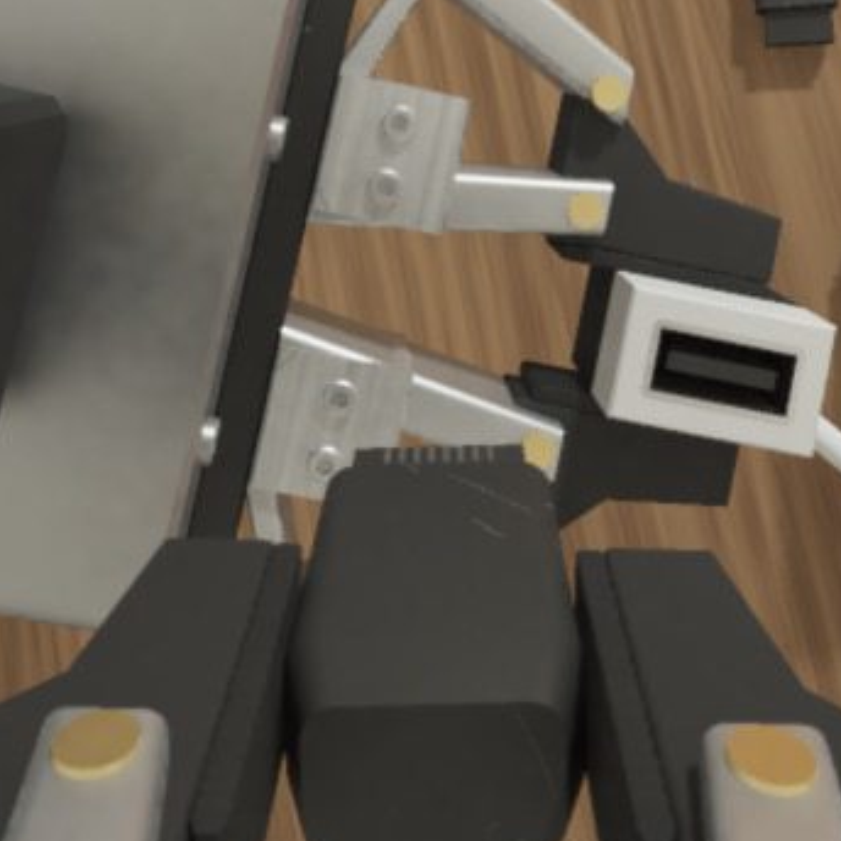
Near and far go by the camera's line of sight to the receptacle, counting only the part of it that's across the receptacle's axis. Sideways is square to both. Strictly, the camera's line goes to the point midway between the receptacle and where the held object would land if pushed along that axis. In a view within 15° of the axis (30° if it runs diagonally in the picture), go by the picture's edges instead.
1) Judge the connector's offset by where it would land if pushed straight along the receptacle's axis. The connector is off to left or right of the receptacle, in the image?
Left

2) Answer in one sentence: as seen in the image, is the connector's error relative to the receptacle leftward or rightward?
Its error is leftward.

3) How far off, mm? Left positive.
32.8 mm

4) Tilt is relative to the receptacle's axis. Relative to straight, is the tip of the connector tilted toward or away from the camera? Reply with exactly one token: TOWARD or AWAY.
TOWARD

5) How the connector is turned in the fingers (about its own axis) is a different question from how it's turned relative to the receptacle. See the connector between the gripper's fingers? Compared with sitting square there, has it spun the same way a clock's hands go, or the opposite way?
It has spun the opposite way to a clock's hands, by 3°.

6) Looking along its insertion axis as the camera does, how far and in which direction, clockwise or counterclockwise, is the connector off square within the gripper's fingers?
It's 3° counterclockwise off square in the fingers.

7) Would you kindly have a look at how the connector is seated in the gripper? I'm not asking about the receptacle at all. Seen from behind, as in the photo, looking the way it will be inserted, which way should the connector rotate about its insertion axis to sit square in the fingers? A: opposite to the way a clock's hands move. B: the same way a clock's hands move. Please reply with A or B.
B

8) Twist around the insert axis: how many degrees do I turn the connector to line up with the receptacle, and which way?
14°, clockwise

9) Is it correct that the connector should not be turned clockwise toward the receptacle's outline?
No

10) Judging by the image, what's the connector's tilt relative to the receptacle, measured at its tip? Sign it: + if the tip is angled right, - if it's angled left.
5°

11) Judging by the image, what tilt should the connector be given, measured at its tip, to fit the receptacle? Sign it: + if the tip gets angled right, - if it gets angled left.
-5°
